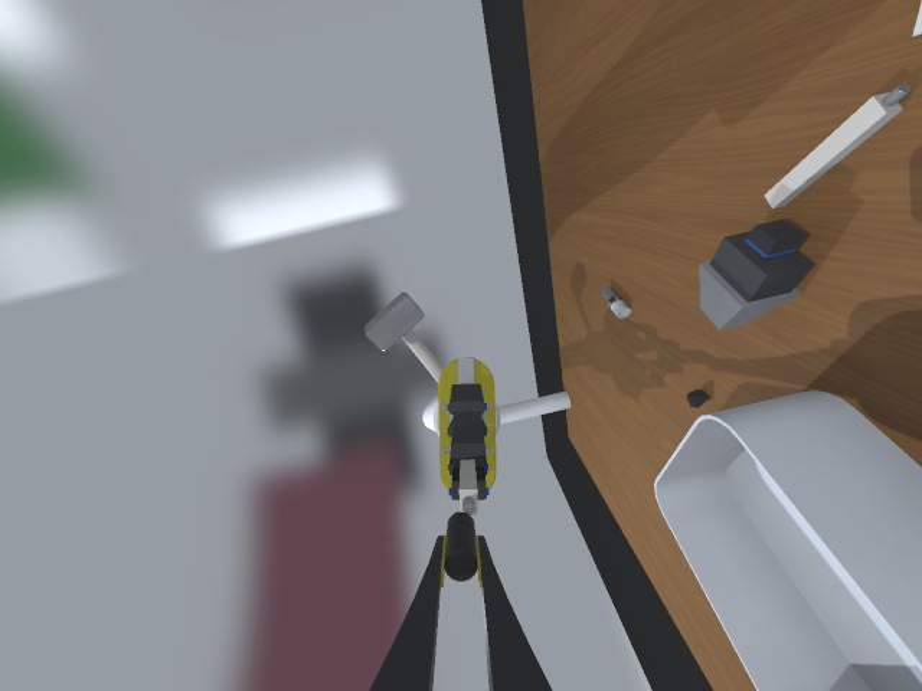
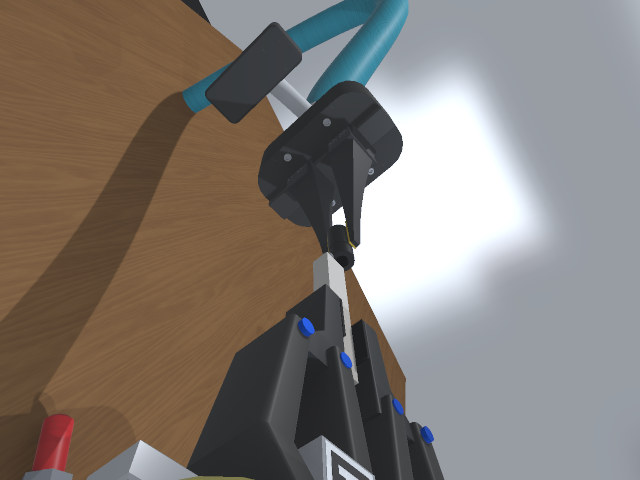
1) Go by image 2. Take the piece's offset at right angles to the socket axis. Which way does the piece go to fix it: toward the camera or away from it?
Away from the camera, 3 mm.
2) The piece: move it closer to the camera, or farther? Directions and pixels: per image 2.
Farther
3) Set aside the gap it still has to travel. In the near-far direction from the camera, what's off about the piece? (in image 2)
It's too near the camera.
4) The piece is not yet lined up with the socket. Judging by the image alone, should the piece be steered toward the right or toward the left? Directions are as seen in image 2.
Toward the right
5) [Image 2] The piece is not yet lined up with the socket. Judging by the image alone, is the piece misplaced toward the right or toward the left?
Toward the left
